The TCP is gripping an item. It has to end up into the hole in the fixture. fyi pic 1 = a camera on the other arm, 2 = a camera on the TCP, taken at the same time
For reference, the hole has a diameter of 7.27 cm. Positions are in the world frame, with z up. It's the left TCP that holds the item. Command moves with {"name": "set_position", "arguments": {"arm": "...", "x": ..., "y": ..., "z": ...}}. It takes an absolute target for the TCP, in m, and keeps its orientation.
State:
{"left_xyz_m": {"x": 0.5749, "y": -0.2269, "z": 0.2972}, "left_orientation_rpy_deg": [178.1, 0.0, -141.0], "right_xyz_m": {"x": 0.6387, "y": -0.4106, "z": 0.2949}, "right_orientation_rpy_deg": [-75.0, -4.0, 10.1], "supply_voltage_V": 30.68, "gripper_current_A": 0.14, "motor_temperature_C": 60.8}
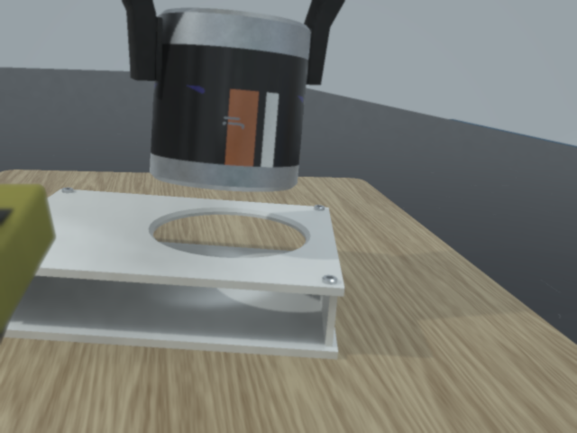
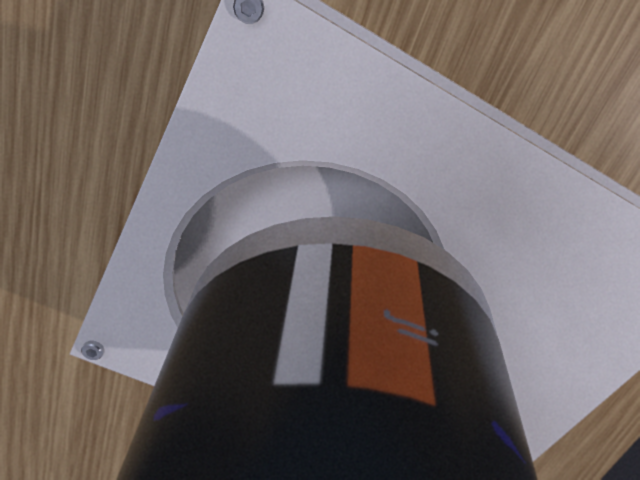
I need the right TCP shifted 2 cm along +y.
{"name": "set_position", "arguments": {"arm": "right", "x": 0.6387, "y": -0.3906, "z": 0.2949}}
